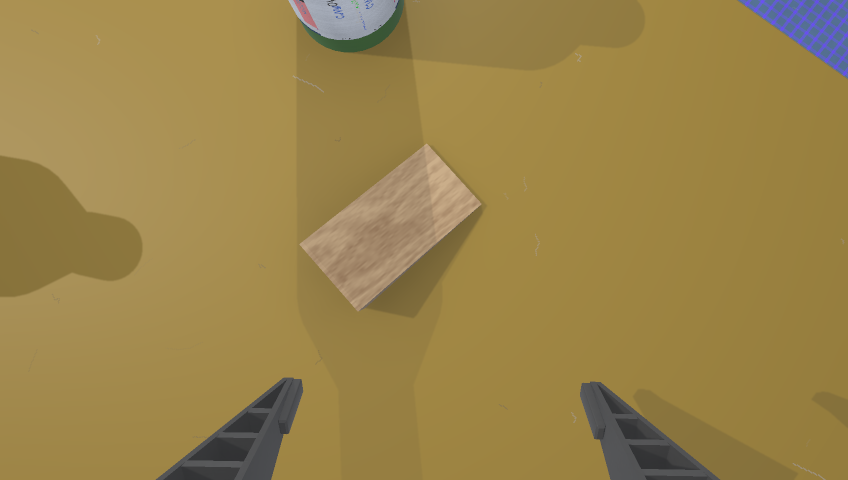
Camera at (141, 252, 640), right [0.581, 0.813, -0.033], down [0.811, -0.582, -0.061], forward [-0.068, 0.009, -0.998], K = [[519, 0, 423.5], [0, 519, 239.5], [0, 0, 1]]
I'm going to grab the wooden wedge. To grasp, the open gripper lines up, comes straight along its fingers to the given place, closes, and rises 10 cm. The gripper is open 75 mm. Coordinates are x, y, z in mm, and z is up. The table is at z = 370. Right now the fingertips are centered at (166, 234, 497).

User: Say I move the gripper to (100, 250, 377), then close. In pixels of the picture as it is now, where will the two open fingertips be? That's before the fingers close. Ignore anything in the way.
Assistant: (316, 209) and (463, 209)

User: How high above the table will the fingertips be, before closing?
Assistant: 7 mm

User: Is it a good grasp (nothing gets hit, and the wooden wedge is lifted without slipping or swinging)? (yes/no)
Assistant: no

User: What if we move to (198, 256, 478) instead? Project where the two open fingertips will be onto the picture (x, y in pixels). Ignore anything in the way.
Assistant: (437, 415) and (687, 419)

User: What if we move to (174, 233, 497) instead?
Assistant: (317, 411) and (596, 415)

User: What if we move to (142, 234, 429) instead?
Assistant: (314, 298) and (498, 300)

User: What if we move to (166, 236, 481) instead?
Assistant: (320, 370) and (569, 373)

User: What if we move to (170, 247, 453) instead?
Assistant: (370, 348) and (582, 350)

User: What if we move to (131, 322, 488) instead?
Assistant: (486, 107) and (744, 106)

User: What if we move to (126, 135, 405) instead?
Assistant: (129, 395) and (293, 398)

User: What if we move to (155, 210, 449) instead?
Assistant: (266, 370) and (471, 373)
